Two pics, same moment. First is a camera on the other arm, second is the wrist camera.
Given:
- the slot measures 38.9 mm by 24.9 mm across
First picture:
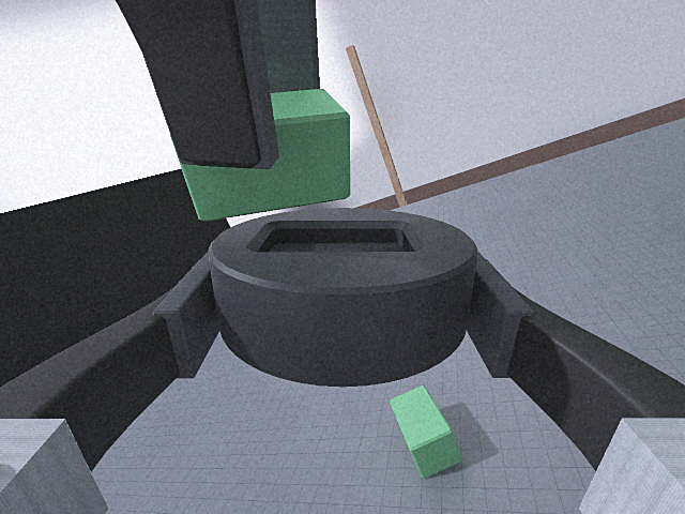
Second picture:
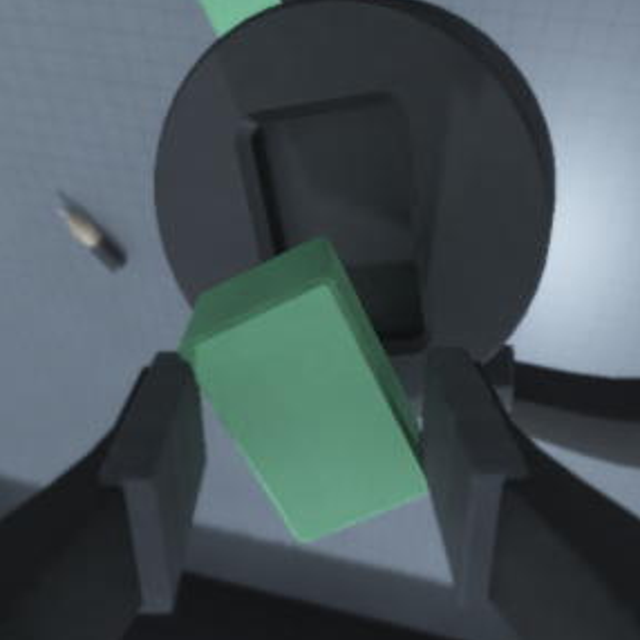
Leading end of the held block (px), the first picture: (273, 189)
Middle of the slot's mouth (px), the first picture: (336, 233)
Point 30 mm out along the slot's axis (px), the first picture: (335, 111)
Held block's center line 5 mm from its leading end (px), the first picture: (270, 172)
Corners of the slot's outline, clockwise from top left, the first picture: (273, 222), (401, 222), (419, 248), (252, 249)
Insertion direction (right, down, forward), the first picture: [0.00, 0.94, 0.35]
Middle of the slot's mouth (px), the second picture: (336, 239)
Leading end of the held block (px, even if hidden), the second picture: (312, 360)
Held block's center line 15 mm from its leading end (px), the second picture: (313, 403)
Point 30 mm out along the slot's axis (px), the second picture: (268, 307)
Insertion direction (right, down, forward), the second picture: [0.31, -0.46, 0.83]
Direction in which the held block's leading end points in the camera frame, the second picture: [-0.02, -0.45, 0.89]
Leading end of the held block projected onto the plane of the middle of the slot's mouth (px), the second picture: (332, 333)
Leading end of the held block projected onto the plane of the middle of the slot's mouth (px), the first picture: (276, 230)

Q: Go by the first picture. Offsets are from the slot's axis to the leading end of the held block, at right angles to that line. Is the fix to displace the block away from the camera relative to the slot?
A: No

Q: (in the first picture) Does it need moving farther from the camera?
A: No.

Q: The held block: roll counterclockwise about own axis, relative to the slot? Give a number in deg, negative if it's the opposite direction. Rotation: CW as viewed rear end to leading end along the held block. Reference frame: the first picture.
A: 16

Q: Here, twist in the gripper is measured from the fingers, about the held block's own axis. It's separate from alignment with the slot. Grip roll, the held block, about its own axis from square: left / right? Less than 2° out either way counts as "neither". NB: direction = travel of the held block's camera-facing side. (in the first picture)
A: Right

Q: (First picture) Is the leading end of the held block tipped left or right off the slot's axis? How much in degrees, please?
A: 3° right

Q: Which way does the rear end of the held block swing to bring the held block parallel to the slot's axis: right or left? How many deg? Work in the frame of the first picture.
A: 3° right

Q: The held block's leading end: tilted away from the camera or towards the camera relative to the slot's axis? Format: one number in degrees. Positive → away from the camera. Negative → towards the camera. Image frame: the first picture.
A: 19
